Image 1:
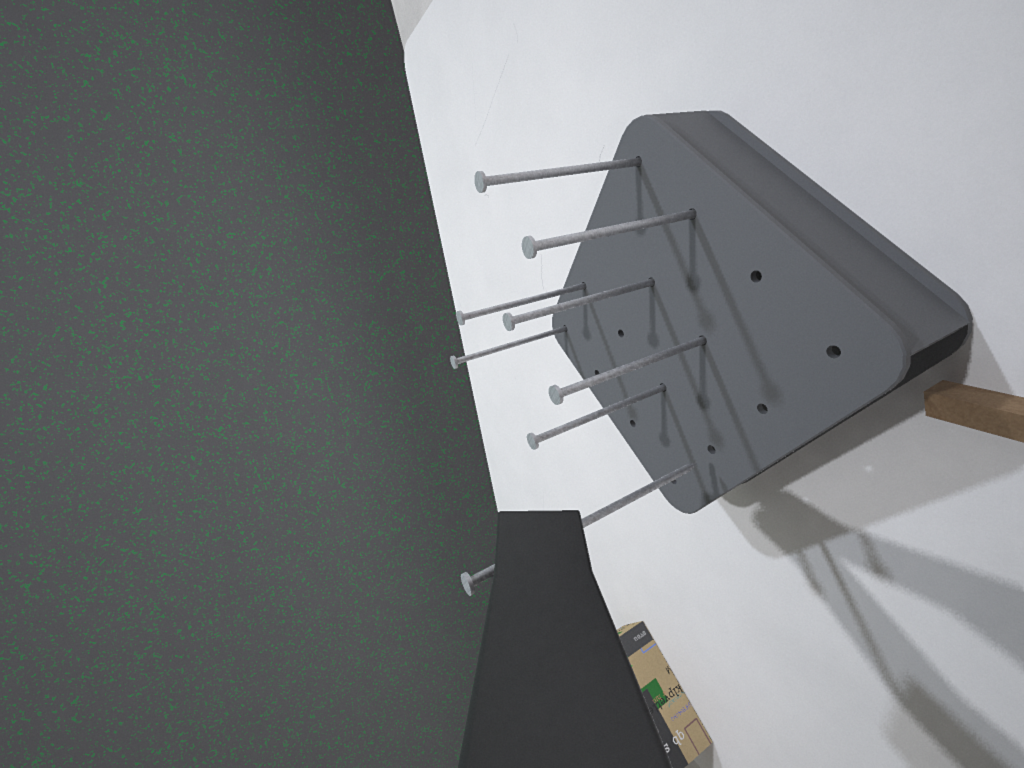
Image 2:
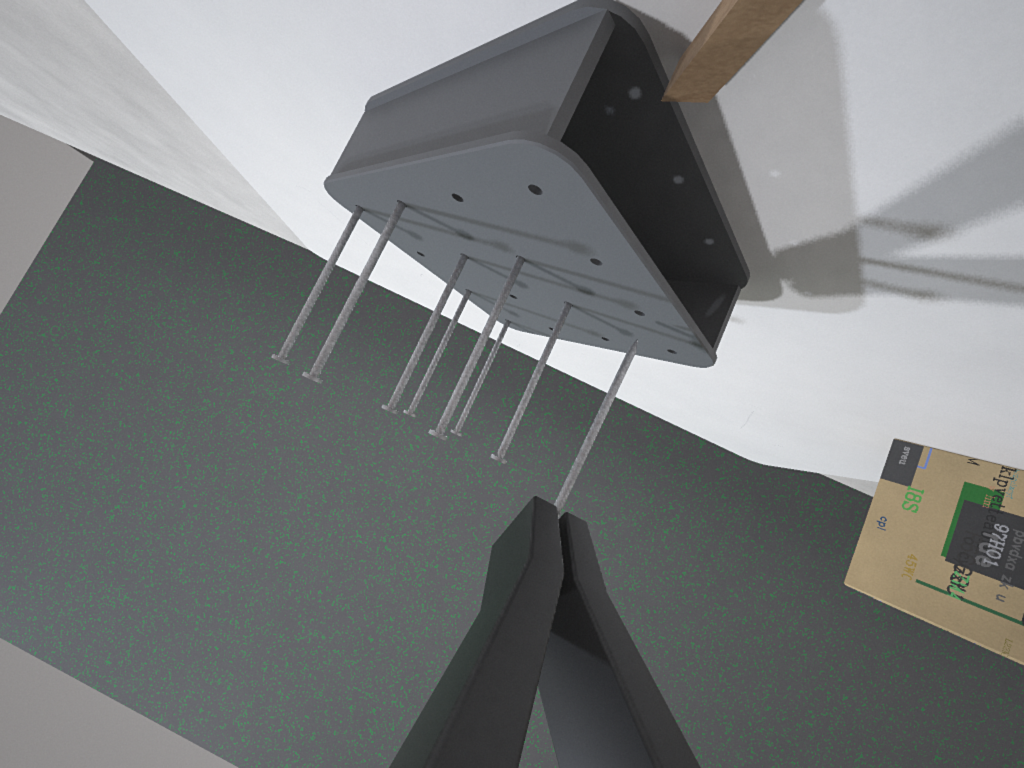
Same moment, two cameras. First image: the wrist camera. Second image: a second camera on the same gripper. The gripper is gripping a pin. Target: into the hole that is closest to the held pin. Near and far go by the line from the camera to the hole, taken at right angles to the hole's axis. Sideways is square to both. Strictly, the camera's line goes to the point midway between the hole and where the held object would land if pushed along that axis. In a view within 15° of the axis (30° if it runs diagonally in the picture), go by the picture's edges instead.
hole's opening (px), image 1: (711, 449)
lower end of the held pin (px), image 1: (695, 463)
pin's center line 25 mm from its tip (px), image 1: (637, 494)
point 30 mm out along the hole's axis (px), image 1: (638, 487)
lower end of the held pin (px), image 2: (637, 339)
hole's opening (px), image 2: (639, 313)
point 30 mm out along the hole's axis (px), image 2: (595, 415)
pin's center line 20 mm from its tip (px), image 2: (606, 405)
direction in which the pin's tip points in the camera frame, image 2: [0.45, -0.87, 0.18]
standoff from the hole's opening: 6.6 mm
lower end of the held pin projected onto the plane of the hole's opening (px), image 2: (646, 317)
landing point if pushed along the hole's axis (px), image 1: (710, 455)
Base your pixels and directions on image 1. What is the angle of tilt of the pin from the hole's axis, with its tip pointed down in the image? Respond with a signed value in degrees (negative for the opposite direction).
0.1
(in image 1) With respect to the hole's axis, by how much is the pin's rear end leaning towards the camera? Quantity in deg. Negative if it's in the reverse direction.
4.8
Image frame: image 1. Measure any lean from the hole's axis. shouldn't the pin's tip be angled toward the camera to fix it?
yes
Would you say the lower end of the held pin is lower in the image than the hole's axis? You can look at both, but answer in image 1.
yes
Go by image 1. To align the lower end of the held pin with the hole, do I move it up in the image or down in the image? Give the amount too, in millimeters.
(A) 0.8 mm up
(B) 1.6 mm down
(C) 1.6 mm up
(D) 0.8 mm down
C
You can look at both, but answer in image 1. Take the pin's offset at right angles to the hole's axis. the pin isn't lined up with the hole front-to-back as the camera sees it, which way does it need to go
forward, toward the camera
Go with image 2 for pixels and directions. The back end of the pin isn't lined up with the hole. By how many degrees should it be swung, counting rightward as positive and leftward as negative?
+2.1°
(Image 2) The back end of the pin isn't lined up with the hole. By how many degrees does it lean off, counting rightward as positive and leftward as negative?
-2.1°
